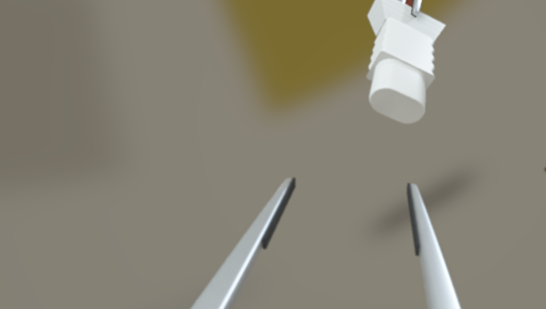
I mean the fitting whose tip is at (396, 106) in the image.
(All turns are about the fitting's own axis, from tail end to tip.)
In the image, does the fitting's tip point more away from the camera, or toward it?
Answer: Toward
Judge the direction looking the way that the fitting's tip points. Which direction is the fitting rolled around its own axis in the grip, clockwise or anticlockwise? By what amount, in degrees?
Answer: Clockwise, 6 degrees
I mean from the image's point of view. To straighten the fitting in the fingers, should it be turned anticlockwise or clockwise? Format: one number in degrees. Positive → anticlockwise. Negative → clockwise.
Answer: -6
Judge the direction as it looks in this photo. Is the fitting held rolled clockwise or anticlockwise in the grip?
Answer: Anticlockwise
